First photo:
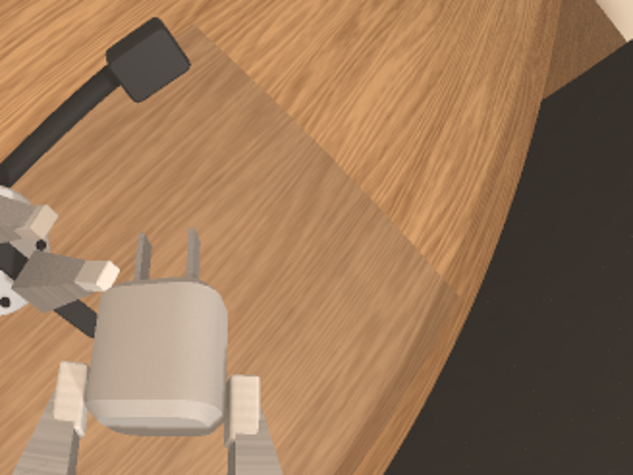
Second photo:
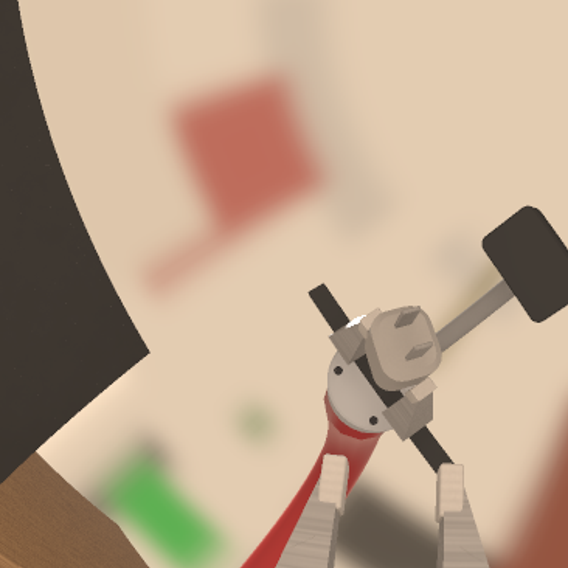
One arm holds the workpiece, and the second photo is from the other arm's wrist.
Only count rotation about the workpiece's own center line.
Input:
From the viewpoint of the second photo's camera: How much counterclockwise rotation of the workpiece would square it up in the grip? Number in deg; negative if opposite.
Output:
18

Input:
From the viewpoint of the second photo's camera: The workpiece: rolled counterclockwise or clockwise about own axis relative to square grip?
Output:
Clockwise

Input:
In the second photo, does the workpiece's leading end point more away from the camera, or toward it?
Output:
Toward

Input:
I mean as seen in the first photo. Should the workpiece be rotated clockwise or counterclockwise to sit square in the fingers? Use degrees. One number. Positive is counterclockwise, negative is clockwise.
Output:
-18
